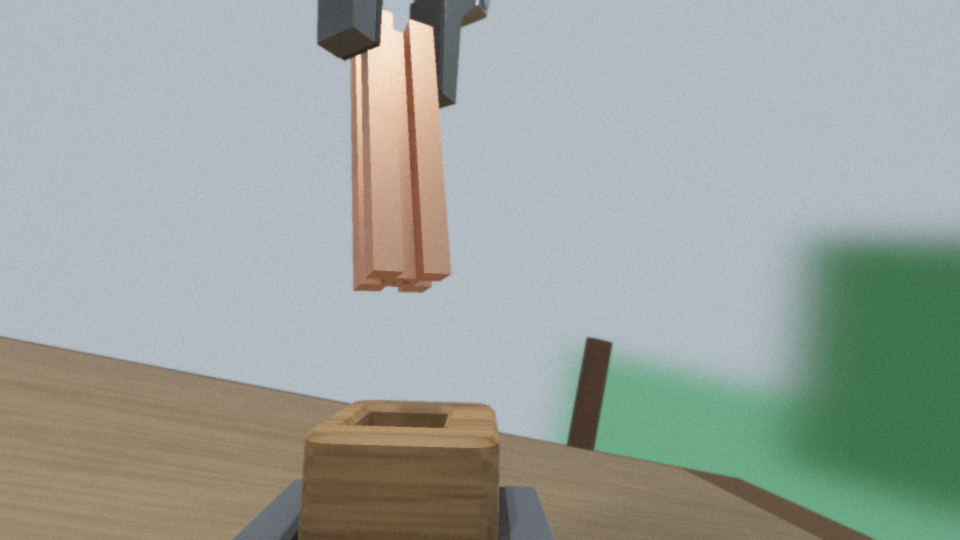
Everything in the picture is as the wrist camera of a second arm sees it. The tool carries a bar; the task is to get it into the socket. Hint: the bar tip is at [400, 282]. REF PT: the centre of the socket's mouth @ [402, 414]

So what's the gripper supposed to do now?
Tilt the bar's back end 5° to the right and 10° toward the viewer, pivoting on its leading end. Twist it 29° clockwise, as seen from its back end. Shift the bar 2.0 mm to the right and 6.9 mm toward the viewer. Then slide it straight in.
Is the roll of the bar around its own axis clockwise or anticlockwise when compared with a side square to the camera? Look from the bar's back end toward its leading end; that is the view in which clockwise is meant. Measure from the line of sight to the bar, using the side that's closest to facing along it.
Anticlockwise
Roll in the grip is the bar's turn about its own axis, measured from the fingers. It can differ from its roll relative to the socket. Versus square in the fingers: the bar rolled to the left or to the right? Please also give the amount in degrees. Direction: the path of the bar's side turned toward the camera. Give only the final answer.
29° left
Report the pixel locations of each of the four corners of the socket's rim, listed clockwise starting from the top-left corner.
[347, 423], [370, 405], [448, 407], [442, 426]
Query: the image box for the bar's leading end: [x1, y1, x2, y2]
[353, 270, 451, 292]
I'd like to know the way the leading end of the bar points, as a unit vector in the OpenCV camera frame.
[0.09, 0.96, -0.28]
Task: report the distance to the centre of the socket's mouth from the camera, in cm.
11.2 cm
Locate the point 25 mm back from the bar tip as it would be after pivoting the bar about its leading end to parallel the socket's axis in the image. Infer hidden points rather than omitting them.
[404, 189]
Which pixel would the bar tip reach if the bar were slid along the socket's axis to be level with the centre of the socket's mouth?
[395, 409]
